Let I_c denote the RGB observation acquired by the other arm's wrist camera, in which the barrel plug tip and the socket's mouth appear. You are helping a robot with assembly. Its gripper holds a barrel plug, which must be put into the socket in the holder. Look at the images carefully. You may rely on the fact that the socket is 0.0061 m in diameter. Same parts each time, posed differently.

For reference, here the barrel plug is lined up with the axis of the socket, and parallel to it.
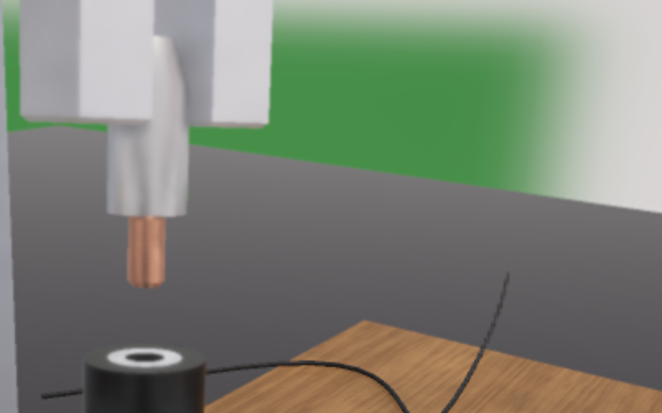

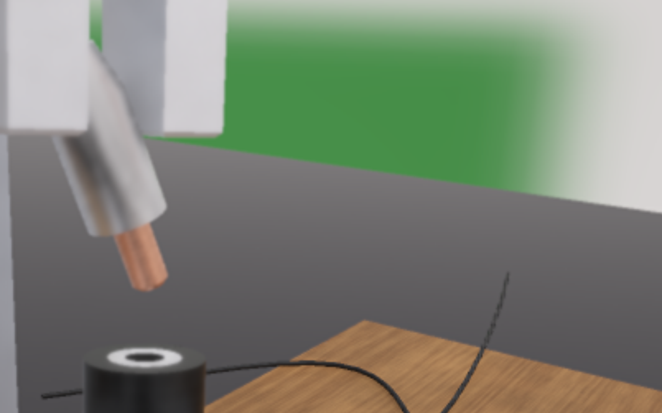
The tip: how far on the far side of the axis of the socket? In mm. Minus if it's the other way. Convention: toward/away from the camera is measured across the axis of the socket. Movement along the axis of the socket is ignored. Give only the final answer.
-1.2
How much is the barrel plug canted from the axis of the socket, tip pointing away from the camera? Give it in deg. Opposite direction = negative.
13
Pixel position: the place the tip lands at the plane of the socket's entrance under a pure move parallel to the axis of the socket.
[150, 359]
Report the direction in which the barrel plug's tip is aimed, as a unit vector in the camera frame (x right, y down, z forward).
[0.29, 0.87, 0.39]
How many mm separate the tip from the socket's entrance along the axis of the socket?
11.5 mm

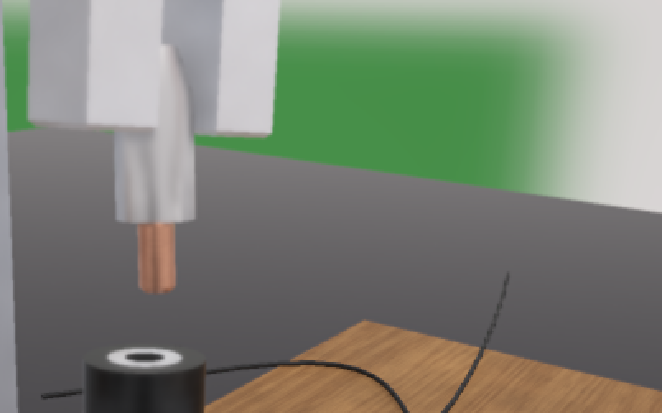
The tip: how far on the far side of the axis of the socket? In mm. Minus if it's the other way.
1.4
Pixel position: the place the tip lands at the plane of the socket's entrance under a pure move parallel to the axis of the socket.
[156, 355]
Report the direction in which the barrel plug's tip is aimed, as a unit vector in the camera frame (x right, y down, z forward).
[0.01, 0.98, 0.18]
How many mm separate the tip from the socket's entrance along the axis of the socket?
10.1 mm

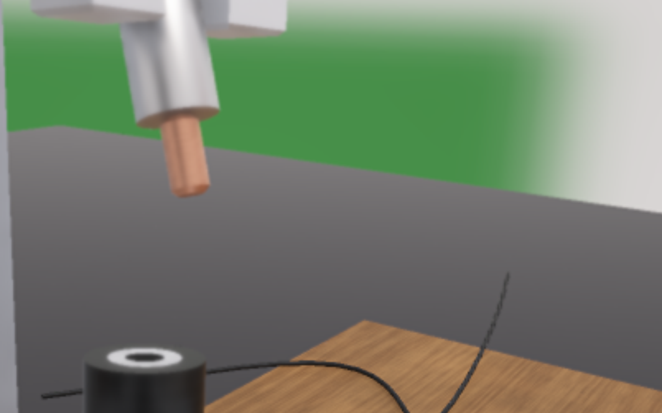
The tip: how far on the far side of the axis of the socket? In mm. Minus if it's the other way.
-7.7
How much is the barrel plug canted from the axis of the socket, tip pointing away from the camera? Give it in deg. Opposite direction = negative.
-12
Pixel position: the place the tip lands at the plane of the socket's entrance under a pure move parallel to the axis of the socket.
[187, 371]
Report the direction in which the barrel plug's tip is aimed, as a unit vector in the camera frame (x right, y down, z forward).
[0.17, 0.98, -0.03]
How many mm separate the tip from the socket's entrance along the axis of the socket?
25.6 mm

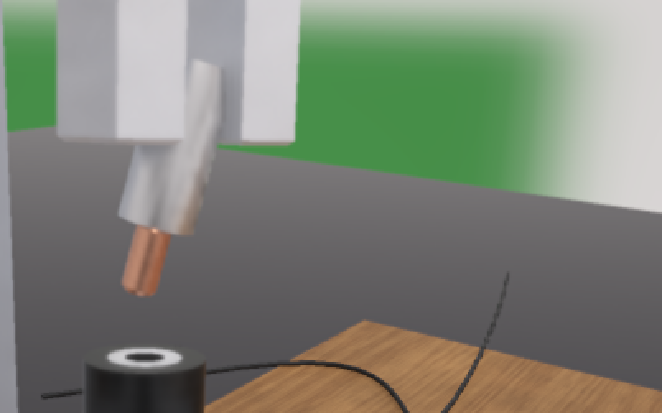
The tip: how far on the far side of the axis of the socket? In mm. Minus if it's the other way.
4.1
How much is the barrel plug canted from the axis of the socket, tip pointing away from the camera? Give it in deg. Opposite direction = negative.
2
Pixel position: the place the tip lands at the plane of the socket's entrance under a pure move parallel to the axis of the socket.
[136, 351]
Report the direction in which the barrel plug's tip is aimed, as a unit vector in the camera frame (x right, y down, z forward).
[-0.27, 0.95, 0.18]
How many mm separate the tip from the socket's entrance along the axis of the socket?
9.4 mm

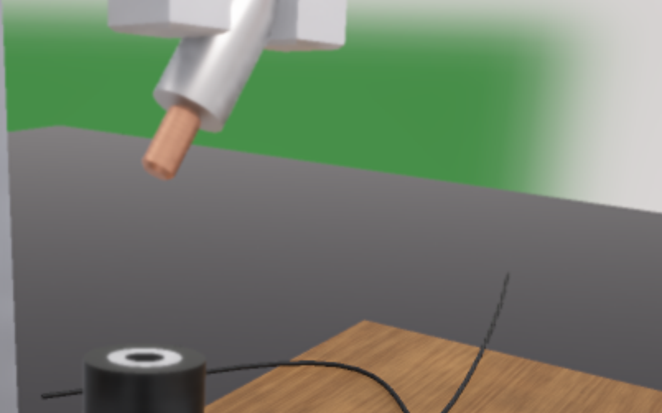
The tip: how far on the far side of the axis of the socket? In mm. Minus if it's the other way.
3.5
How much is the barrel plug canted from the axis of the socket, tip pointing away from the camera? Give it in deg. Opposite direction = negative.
-18
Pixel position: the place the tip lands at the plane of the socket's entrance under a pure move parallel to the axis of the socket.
[152, 352]
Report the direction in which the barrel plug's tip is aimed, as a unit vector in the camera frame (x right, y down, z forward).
[-0.44, 0.89, -0.15]
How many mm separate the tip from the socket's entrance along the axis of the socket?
27.7 mm

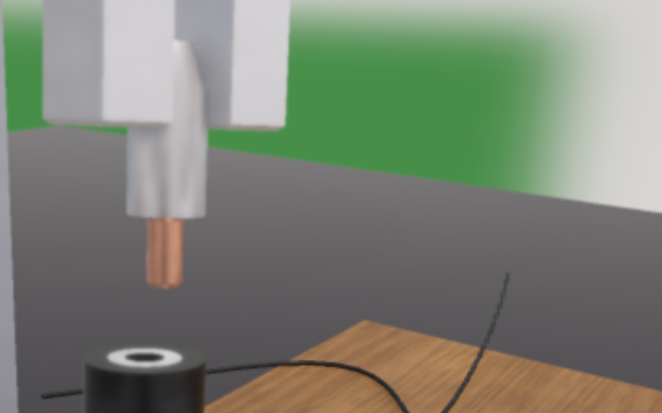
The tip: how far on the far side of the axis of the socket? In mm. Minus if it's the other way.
1.7
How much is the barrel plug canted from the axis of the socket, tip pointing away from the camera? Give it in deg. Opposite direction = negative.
0
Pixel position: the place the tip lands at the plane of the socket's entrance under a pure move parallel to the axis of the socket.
[163, 355]
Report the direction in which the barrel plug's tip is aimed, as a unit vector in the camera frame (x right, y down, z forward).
[-0.03, 0.98, 0.18]
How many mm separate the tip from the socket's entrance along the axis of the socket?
10.8 mm
